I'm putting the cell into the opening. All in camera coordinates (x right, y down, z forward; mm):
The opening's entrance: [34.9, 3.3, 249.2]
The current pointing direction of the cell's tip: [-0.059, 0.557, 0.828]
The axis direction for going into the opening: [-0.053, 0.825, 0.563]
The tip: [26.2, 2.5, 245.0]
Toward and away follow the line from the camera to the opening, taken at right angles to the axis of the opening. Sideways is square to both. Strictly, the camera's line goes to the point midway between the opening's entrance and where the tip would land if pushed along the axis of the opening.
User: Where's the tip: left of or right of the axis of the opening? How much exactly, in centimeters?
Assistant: left, 0.81 cm
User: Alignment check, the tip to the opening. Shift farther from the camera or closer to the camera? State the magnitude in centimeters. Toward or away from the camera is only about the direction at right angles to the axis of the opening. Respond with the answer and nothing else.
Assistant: farther, 0.46 cm
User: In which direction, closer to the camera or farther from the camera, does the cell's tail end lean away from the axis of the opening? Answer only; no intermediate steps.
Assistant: closer
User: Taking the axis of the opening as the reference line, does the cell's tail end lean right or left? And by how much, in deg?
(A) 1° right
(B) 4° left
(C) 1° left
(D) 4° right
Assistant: D
